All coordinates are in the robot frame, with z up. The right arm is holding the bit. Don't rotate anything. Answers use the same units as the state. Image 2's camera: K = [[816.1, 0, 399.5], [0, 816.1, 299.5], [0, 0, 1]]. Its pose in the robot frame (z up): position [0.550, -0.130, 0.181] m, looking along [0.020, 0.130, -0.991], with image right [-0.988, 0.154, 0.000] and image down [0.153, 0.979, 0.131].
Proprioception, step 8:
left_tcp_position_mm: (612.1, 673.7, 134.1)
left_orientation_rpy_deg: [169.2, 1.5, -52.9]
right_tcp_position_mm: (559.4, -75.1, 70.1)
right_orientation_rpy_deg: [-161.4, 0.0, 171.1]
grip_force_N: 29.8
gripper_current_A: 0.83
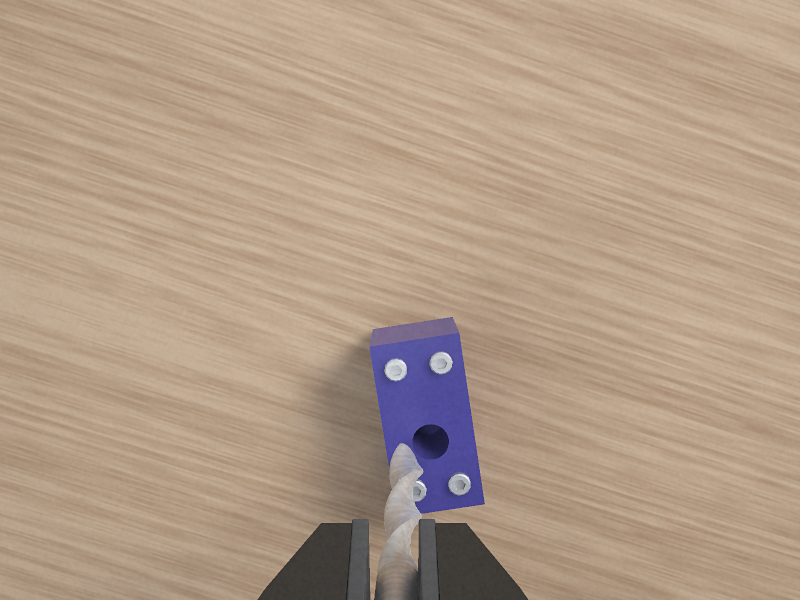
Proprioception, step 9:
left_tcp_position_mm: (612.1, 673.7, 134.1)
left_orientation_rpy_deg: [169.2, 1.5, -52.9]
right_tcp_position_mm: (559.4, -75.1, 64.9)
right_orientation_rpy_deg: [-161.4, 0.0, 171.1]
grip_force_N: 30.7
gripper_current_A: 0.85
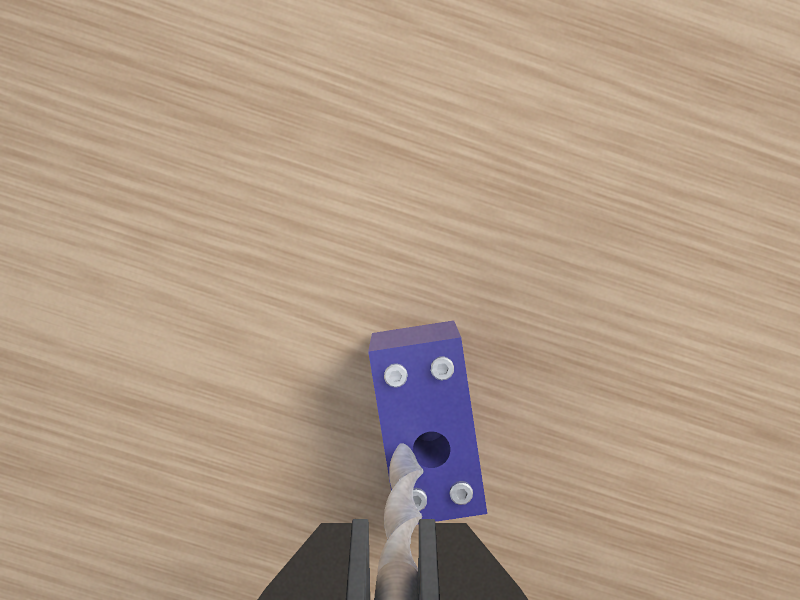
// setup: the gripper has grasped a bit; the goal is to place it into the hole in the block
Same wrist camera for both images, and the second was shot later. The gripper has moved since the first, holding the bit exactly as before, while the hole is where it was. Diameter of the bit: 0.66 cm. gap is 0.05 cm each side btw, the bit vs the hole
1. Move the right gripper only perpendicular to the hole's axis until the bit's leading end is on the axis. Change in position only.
(-4.9, 0.1, 0.0)
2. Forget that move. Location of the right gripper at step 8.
(559.4, -75.1, 70.1)
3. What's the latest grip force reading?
30.7 N
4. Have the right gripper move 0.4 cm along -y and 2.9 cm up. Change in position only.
(0.0, -4.0, 29.0)
